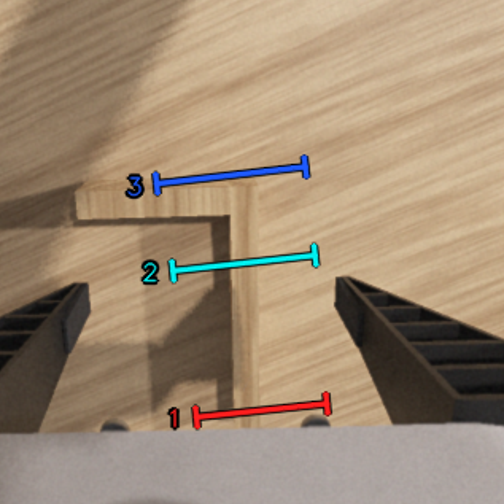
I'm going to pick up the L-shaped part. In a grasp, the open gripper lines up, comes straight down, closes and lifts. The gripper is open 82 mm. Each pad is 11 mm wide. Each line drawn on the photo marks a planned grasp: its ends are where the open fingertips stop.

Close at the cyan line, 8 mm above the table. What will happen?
It's held firmly, and lifts cleanly.
